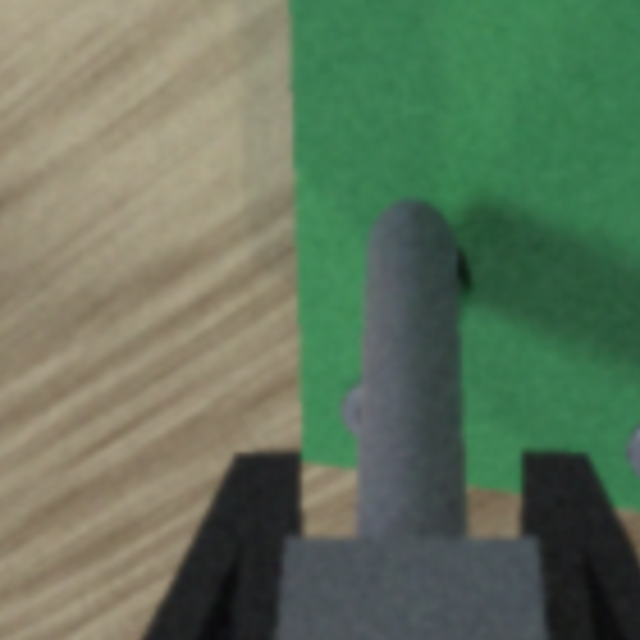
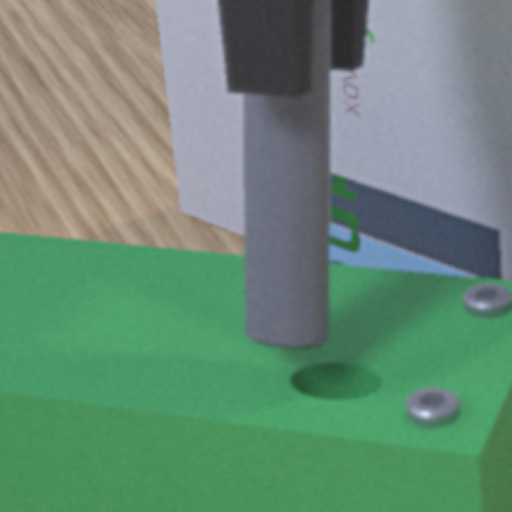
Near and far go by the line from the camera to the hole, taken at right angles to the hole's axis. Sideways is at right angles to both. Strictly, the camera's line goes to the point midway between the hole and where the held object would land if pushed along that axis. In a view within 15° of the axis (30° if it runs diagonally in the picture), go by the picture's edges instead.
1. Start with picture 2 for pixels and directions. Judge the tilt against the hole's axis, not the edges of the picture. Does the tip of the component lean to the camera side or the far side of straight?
It leans to the camera side, by 13°.

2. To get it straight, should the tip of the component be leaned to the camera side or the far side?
Lean it 13° to the far side.

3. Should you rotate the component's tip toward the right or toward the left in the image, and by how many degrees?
Toward the right, 5°

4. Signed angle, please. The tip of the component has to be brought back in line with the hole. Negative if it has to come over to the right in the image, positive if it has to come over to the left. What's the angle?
-5°

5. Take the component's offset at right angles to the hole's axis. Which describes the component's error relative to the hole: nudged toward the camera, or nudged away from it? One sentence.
It's nudged away from the camera.

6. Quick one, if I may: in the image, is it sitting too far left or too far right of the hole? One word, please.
left

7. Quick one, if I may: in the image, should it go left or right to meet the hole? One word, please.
right

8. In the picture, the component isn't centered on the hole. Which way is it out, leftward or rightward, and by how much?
Leftward, 4 mm
